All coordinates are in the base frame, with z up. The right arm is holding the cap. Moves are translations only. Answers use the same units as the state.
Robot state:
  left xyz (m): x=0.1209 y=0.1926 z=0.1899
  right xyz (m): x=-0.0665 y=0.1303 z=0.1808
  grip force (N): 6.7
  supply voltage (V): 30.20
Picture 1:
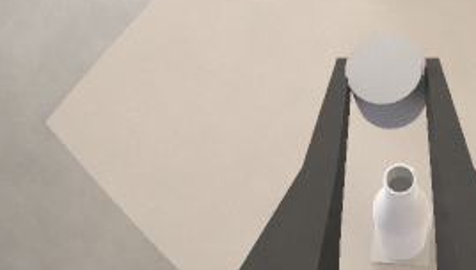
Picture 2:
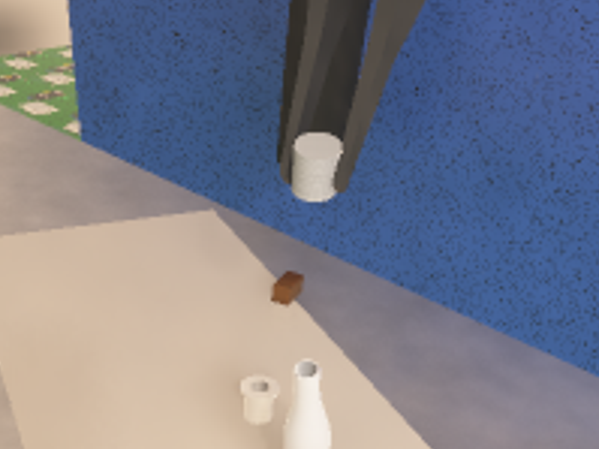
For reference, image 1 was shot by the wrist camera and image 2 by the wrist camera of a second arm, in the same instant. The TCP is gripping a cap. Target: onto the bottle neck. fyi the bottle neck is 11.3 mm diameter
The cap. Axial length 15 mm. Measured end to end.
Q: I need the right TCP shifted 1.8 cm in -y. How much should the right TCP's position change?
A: x=0.0000 y=-0.0180 z=0.0000
